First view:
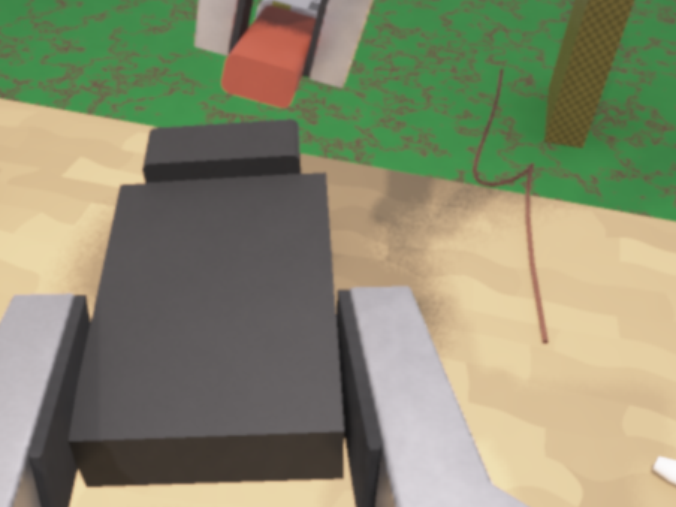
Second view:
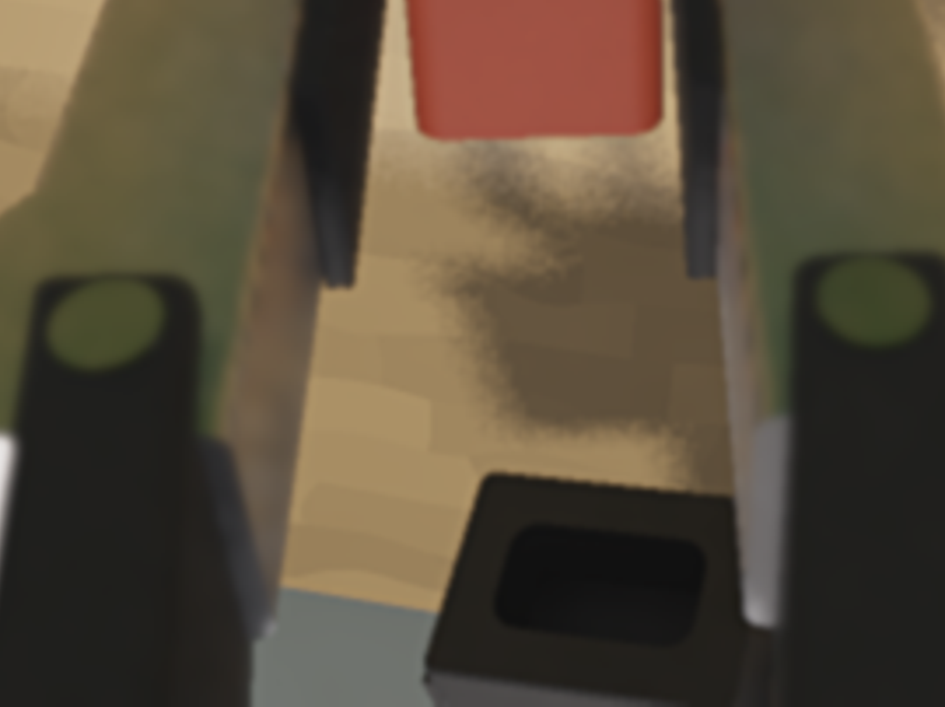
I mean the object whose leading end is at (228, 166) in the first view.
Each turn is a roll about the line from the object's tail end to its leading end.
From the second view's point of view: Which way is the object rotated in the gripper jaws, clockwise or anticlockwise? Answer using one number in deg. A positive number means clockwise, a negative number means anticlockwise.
4
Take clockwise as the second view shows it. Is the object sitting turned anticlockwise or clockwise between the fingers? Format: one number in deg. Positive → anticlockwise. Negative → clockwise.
-4
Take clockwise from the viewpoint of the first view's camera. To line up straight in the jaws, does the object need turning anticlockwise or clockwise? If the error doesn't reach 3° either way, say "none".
Clockwise
